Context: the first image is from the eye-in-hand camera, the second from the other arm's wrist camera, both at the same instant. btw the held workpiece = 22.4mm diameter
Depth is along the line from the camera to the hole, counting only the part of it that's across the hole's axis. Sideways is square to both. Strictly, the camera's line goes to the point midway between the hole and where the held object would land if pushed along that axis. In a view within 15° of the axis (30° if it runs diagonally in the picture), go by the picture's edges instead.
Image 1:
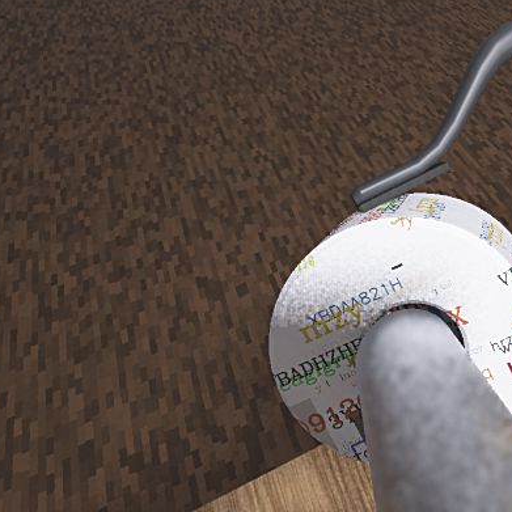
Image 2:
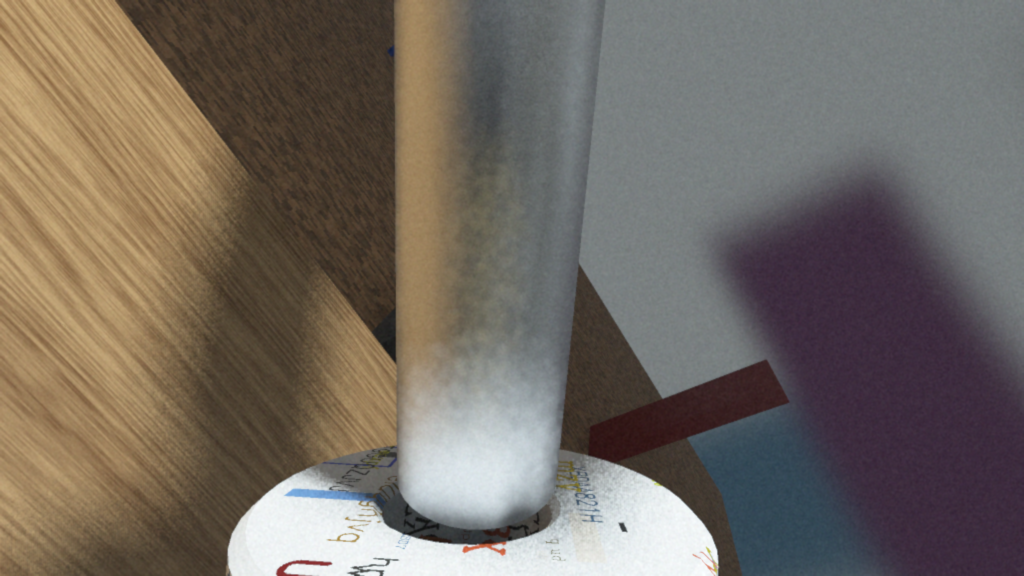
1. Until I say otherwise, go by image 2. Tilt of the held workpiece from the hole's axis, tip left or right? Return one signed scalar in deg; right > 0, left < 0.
0
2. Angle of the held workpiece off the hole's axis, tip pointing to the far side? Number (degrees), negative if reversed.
19
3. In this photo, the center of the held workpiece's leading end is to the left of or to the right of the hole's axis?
right
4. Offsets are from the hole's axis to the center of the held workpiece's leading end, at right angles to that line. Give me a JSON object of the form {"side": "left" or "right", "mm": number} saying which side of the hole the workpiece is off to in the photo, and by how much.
{"side": "right", "mm": 1.1}
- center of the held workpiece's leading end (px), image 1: (407, 358)
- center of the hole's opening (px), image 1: (413, 352)
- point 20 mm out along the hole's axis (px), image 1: (397, 399)
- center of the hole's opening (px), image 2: (468, 500)
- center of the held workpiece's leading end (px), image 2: (477, 469)
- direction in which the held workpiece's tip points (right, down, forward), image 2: [-0.06, 0.96, 0.28]
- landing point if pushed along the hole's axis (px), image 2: (476, 499)
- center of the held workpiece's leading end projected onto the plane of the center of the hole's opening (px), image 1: (410, 349)
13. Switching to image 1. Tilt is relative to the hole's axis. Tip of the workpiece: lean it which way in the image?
Right
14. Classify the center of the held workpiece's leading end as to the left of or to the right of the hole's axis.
left
